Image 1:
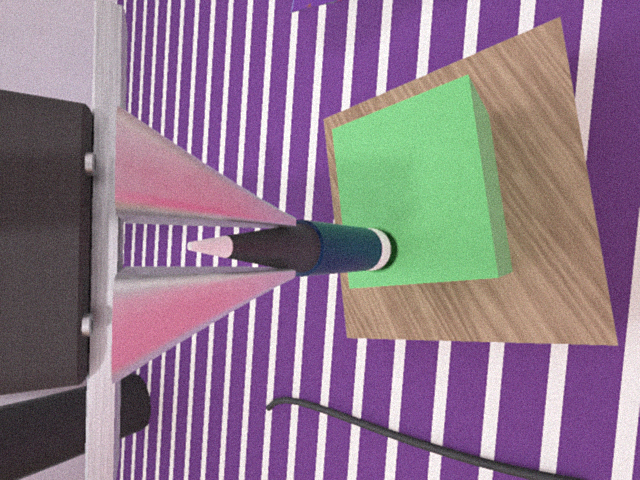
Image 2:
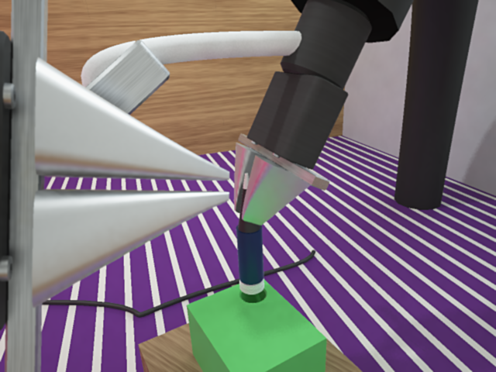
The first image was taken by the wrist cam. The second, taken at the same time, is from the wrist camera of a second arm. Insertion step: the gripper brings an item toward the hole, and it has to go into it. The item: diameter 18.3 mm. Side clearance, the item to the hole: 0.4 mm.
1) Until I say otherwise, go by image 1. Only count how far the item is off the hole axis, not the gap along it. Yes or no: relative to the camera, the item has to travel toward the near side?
No

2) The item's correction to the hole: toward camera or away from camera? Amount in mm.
Away from camera, 0.8 mm.
